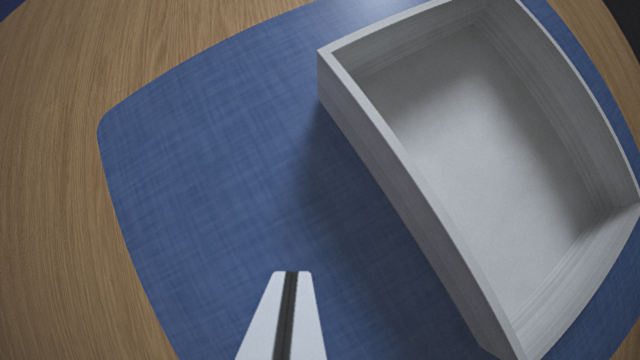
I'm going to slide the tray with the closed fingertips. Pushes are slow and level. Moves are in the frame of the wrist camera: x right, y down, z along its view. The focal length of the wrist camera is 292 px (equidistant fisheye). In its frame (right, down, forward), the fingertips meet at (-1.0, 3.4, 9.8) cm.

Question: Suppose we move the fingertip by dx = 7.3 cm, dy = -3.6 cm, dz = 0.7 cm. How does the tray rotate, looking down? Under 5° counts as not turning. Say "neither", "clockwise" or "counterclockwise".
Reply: neither
